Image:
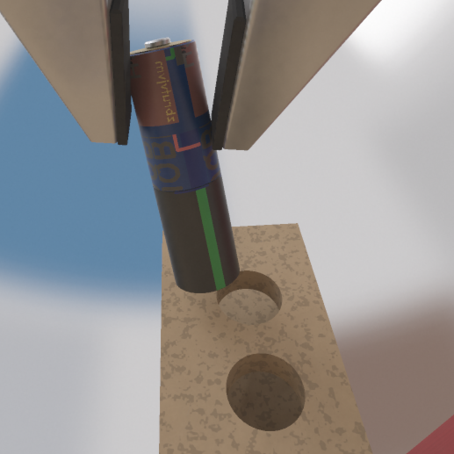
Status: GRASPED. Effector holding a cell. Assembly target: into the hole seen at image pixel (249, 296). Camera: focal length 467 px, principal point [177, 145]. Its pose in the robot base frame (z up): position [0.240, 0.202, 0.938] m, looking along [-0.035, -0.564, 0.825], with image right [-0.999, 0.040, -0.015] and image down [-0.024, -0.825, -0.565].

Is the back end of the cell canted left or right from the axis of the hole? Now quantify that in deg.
left, 10.3°

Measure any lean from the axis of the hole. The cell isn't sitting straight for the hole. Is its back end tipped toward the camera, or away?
Away

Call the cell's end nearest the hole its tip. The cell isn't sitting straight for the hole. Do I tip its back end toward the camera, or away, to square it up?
Toward

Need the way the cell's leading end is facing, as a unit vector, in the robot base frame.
[-0.24, -0.92, -0.32]

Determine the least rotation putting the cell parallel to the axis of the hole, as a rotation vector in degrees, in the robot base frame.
[-19, 2, 8]

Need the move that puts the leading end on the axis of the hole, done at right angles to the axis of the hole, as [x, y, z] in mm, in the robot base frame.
[-9.1, 0.9, -0.3]

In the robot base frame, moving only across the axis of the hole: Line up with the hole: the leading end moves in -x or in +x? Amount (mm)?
-x, 9.1 mm

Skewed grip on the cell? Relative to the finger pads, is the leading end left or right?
right

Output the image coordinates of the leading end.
[207, 275]

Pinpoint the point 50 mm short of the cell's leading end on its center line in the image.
[158, 46]

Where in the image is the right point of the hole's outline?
[282, 297]

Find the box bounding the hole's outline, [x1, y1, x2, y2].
[216, 270, 282, 324]

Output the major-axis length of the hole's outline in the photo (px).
66 px

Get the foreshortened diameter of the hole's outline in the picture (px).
53 px

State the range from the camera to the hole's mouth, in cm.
11.2 cm

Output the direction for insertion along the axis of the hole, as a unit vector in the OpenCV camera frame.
[0.06, 0.82, 0.56]

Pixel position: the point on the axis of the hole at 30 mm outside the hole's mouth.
[253, 194]

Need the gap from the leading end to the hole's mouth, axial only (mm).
7.4 mm

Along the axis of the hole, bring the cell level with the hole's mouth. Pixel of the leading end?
[208, 297]

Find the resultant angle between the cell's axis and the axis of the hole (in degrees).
20.8°
